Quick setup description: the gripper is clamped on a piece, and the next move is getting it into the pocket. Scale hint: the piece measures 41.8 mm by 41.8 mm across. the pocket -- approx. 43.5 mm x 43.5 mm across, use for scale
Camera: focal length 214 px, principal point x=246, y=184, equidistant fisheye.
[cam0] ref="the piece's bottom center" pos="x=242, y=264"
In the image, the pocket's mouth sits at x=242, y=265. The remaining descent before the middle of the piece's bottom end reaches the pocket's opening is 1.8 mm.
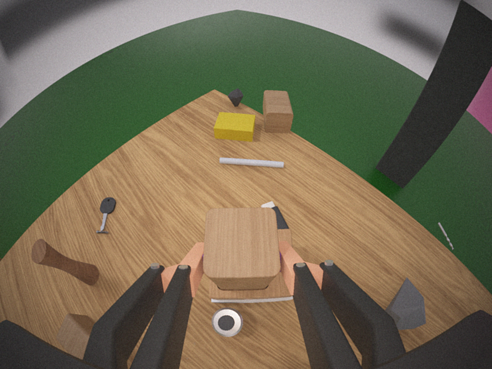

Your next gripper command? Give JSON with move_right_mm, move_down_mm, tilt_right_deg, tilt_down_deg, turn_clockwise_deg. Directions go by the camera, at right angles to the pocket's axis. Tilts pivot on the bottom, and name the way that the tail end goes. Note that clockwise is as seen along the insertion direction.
{"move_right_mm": 0.0, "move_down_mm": 0.2, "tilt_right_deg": 0, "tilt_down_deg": 0, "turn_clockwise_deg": 0}
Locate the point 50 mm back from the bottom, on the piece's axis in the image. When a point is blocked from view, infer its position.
x=241, y=248
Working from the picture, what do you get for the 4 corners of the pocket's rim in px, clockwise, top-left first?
x=217, y=241, x=266, y=240, x=269, y=289, x=216, y=290
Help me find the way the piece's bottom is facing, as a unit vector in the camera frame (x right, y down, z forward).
[-0.01, 0.55, 0.83]
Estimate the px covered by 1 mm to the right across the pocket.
1.2
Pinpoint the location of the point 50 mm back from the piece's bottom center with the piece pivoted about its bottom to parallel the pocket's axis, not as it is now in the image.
x=242, y=248
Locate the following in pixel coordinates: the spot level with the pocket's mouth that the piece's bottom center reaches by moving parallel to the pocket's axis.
x=242, y=265
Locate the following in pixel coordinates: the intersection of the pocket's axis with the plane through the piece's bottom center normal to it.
x=242, y=265
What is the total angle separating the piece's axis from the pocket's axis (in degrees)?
1 deg
